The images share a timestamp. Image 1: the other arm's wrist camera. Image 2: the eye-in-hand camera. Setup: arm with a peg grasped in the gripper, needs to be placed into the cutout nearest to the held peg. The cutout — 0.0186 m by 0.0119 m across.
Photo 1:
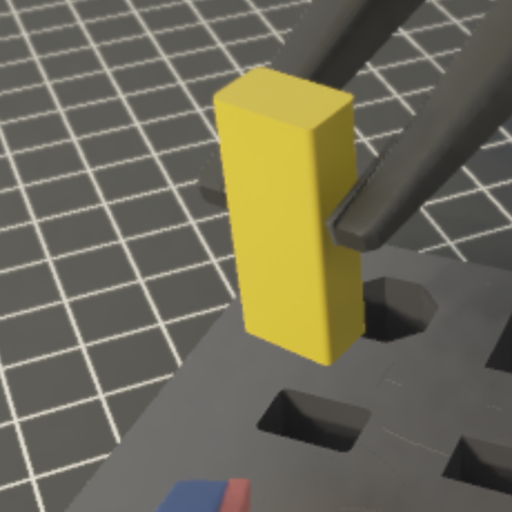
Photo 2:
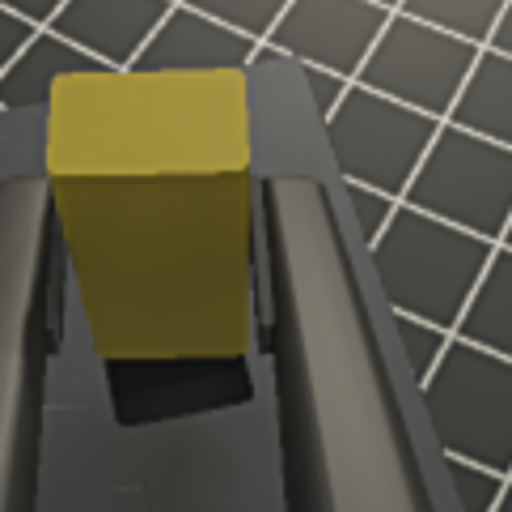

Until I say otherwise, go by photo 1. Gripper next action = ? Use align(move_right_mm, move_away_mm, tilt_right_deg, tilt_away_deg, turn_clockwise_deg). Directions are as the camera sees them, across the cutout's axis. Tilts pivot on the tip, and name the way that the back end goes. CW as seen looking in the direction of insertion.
align(0.1, 0.1, 0, 1, -12)

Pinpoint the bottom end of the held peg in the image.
[305, 329]

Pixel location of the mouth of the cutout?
[314, 419]

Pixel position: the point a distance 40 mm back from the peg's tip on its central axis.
[285, 120]

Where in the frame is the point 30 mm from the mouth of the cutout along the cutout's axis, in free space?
[301, 287]

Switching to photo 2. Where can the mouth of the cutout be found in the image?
[178, 376]

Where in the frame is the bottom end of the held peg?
[171, 315]

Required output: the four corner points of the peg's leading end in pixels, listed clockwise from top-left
[97, 275], [245, 271], [249, 354], [94, 358]

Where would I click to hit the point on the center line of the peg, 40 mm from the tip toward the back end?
[150, 143]

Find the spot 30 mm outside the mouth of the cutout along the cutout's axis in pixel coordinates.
[168, 286]

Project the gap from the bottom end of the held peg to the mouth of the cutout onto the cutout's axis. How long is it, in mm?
21.1 mm

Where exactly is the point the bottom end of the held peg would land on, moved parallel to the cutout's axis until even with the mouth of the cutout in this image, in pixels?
[178, 375]

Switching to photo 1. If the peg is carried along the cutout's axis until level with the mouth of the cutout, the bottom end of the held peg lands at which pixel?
[313, 419]
